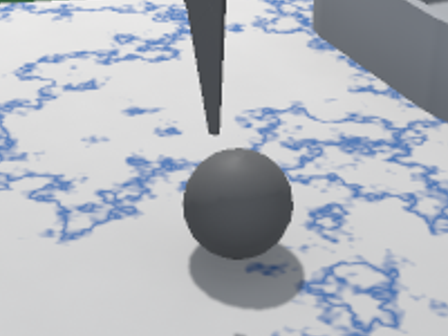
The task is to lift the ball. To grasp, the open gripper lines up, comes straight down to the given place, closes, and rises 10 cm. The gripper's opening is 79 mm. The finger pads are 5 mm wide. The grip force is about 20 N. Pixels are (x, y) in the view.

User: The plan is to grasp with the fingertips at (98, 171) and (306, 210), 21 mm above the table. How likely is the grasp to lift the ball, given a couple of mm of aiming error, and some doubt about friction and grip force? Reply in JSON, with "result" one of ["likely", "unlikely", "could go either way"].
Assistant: {"result": "likely"}
